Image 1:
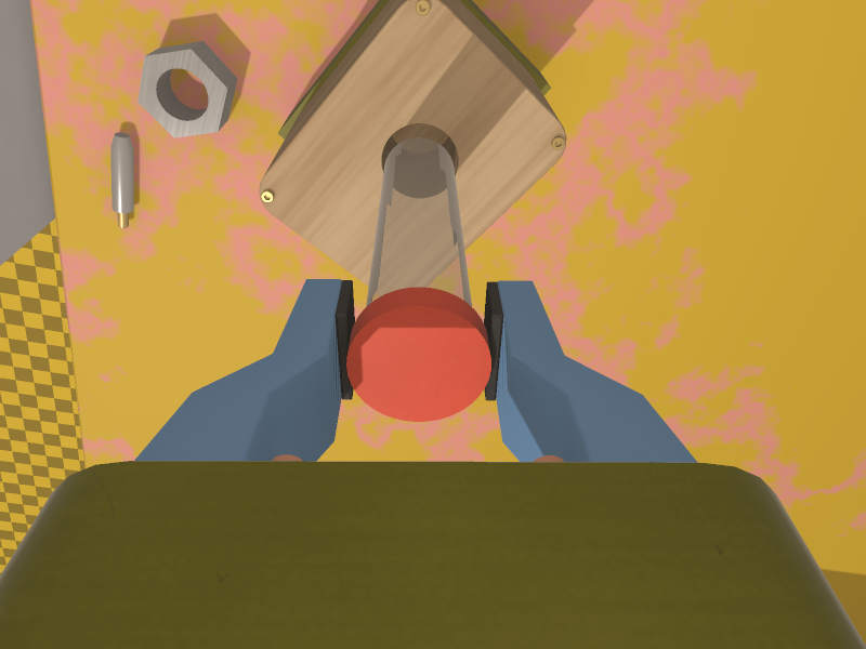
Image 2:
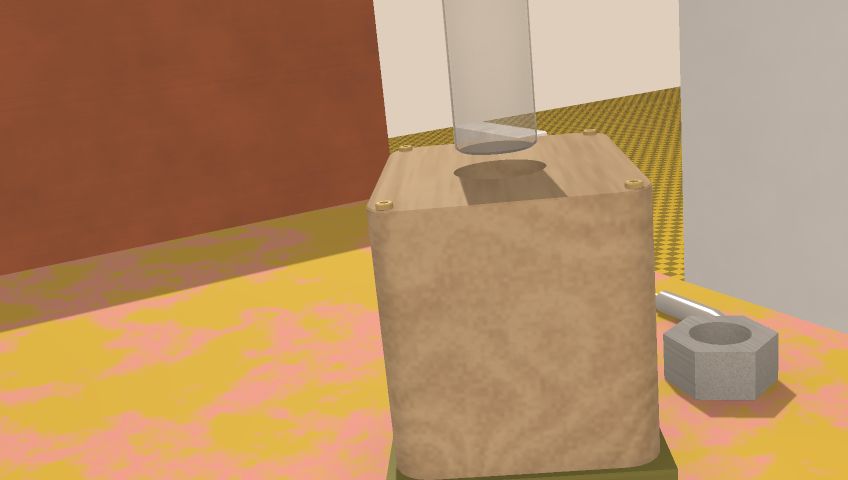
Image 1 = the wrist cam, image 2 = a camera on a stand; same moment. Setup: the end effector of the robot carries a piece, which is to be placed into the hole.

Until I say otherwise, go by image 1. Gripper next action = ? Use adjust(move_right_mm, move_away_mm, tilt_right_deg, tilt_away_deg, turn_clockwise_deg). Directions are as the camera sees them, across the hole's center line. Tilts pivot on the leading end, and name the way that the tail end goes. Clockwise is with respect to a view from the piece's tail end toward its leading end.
adjust(0.3, -1.1, 0, 0, 0)

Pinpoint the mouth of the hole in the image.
[420, 162]

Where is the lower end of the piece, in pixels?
[419, 171]

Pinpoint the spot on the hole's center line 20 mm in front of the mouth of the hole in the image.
[419, 182]

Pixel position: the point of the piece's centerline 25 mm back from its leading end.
[419, 198]

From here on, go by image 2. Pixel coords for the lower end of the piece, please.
[496, 147]

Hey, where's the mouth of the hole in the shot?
[499, 168]

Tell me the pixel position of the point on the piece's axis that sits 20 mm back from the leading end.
[491, 80]

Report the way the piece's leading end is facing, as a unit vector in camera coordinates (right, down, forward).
[0.10, 0.96, 0.27]

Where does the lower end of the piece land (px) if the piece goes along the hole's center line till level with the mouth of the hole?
[497, 168]

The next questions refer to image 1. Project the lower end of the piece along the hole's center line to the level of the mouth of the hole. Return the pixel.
[419, 165]
